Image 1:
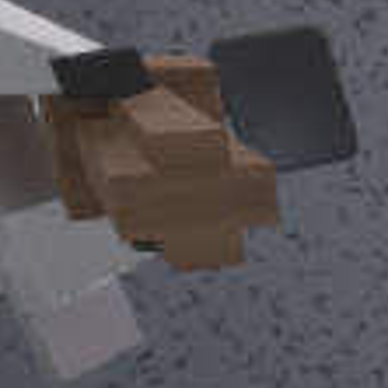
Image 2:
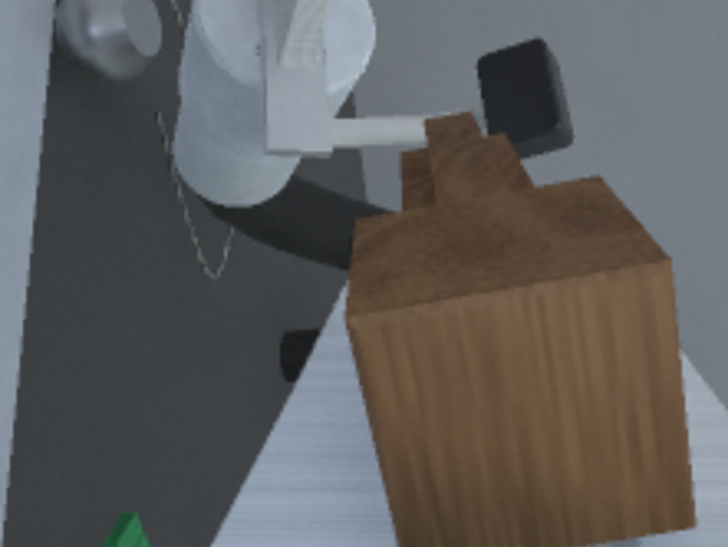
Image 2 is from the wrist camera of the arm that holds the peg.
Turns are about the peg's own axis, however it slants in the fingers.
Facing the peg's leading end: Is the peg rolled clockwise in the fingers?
yes
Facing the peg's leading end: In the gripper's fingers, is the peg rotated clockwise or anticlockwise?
clockwise
